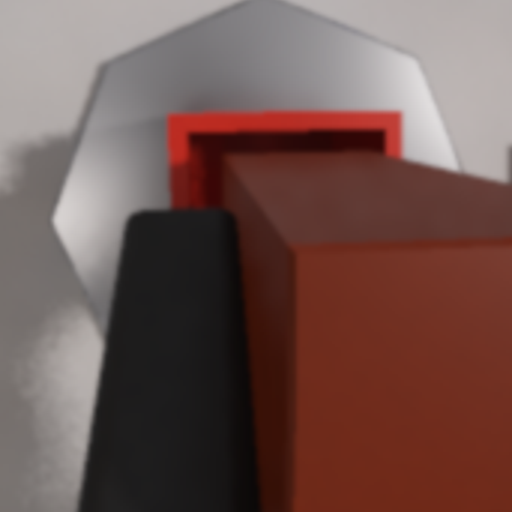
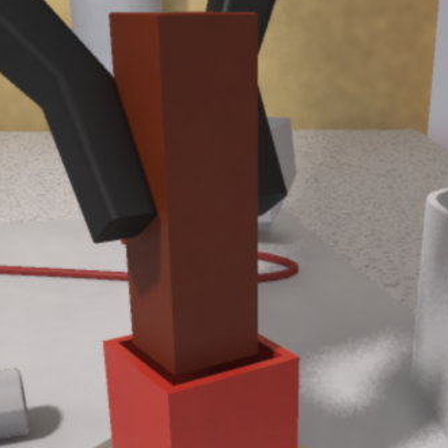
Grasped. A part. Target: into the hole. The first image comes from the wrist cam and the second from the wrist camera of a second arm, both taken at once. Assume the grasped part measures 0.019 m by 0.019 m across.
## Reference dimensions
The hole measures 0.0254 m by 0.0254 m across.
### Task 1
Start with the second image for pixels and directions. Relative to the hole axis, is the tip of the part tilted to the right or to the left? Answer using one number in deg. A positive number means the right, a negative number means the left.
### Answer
0

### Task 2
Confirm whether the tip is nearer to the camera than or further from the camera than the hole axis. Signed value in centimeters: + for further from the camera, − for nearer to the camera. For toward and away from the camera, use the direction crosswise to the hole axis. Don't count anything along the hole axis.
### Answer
-0.08

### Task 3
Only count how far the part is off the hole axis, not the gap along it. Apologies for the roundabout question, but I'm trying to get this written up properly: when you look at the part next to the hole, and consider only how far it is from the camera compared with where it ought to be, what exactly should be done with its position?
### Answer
Move it farther from the camera

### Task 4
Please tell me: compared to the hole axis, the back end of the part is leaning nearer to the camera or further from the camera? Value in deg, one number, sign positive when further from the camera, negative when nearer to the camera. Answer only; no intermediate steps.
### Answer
0

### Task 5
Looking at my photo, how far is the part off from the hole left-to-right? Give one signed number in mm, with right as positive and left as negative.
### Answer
-0.9 mm

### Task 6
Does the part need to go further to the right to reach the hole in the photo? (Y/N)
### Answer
Y
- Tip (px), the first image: [298, 227]
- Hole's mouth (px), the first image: [289, 229]
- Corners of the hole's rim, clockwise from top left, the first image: [186, 132], [385, 128], [383, 320], [193, 328]
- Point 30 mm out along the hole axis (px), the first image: [333, 283]
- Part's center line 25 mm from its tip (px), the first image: [336, 268]
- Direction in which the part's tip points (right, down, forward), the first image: [0.00, -0.17, 0.99]
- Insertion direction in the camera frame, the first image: [0.00, -0.17, 0.99]
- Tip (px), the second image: [194, 349]
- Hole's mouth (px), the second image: [198, 348]
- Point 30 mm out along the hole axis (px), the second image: [193, 206]
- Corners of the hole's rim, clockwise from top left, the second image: [117, 342], [219, 318], [283, 355], [173, 386]
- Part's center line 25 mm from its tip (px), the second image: [190, 232]
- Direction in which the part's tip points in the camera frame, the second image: [0.00, 0.91, 0.42]
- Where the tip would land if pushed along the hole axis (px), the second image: [194, 350]
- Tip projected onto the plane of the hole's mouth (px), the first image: [298, 227]
